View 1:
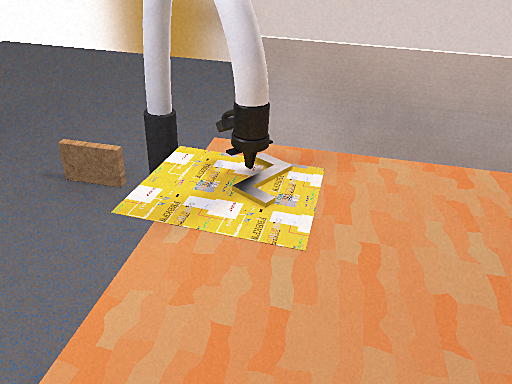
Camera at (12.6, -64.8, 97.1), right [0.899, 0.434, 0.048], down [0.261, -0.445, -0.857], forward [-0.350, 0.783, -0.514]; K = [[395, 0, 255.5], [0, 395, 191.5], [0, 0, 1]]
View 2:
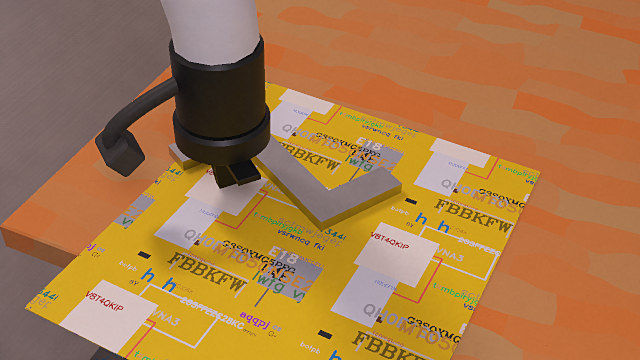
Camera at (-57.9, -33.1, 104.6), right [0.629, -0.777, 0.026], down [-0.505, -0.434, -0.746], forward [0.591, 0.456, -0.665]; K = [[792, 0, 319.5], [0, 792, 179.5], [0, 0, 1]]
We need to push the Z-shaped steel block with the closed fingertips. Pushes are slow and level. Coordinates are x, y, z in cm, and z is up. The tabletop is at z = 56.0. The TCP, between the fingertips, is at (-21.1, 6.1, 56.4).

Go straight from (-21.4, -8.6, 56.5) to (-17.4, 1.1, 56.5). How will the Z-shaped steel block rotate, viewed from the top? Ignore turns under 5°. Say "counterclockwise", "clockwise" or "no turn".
no turn
